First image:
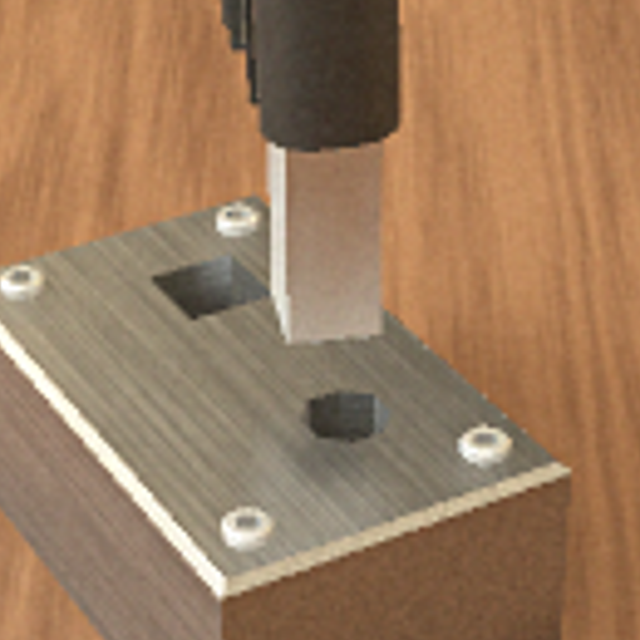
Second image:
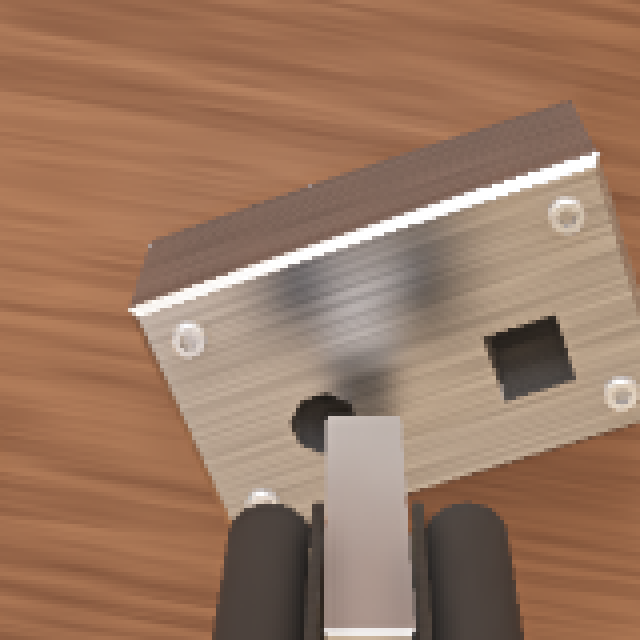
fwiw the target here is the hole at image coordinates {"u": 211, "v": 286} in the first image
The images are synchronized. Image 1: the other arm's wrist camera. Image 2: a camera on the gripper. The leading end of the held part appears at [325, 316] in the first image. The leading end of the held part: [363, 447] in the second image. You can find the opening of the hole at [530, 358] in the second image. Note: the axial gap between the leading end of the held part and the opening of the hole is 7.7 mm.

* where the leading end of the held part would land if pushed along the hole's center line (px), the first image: [325, 388]
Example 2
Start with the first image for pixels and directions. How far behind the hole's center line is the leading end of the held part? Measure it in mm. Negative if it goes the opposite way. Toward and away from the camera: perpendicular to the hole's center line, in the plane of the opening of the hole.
-18.1
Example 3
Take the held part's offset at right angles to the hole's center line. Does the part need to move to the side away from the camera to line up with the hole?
Yes
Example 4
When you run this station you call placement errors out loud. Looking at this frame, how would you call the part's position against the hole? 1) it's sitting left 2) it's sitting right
2
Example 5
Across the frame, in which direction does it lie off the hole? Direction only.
right
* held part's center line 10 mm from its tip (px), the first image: [324, 218]
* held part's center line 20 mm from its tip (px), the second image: [366, 540]
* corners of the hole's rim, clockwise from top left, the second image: [482, 337], [555, 314], [576, 379], [504, 402]
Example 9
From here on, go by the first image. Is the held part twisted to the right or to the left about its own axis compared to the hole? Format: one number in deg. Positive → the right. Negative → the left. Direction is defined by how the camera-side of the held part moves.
-19
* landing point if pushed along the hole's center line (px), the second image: [363, 416]
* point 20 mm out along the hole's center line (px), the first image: [204, 99]
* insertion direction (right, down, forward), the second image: [-0.01, -0.51, 0.86]
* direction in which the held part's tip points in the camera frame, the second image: [-0.01, -0.51, 0.86]
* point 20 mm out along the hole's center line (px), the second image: [550, 439]
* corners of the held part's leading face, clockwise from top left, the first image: [271, 297], [361, 288], [380, 336], [287, 346]
